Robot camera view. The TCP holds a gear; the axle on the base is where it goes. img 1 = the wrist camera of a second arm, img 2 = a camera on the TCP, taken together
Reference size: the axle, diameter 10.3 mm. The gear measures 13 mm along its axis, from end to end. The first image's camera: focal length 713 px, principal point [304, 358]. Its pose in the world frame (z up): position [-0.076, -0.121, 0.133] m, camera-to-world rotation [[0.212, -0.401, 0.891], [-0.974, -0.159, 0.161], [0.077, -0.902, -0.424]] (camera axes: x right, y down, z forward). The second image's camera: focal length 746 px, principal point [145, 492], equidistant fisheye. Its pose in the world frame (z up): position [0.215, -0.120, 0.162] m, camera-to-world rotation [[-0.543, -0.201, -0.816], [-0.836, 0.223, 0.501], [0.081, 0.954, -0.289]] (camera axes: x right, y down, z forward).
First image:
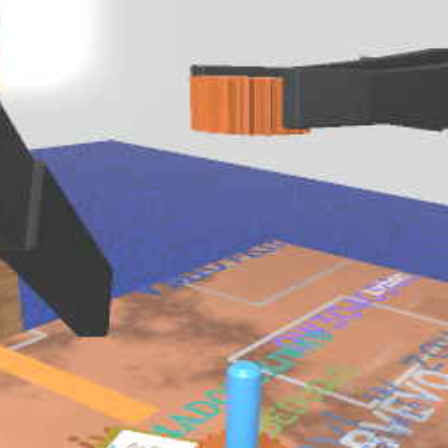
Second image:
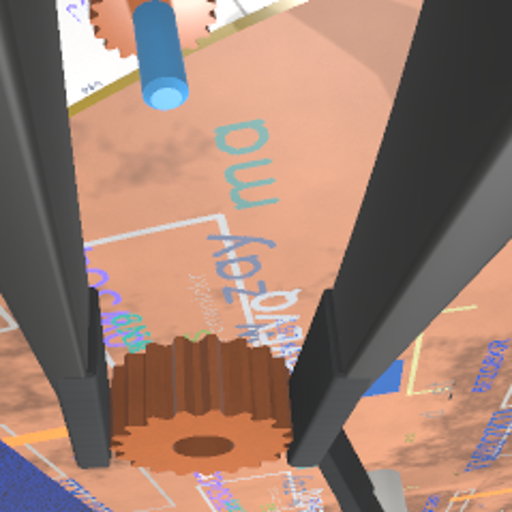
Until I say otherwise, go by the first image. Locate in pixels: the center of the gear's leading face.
[251, 130]
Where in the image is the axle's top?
[245, 365]
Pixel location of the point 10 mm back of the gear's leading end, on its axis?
[251, 89]
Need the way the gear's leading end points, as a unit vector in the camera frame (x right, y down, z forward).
[-0.03, 0.93, 0.38]
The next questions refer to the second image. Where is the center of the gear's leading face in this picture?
[200, 377]
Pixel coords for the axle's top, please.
[166, 99]
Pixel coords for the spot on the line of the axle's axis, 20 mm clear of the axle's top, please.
[176, 164]
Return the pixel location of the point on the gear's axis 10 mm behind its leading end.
[202, 431]
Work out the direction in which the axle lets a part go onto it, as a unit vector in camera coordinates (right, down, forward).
[-0.08, -0.95, 0.29]
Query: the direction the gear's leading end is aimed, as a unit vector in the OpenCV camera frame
[-0.01, -0.96, 0.29]
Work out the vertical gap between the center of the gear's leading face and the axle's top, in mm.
68 mm
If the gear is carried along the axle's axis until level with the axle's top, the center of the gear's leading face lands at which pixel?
[163, 102]
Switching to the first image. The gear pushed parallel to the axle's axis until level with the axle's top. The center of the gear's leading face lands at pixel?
[241, 365]
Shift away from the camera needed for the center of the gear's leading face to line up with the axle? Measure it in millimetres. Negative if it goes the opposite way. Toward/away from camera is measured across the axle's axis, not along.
0
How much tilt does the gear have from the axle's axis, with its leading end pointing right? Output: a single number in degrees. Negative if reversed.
+3
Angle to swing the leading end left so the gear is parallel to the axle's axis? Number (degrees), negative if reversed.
+3
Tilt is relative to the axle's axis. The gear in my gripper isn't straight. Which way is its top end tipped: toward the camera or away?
Away from the camera.
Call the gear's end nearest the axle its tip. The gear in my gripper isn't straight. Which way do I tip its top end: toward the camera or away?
Toward the camera.
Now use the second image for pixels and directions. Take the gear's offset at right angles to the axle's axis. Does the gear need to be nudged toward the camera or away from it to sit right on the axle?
Toward it
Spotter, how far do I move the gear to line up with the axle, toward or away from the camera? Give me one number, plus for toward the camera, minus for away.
+1 mm
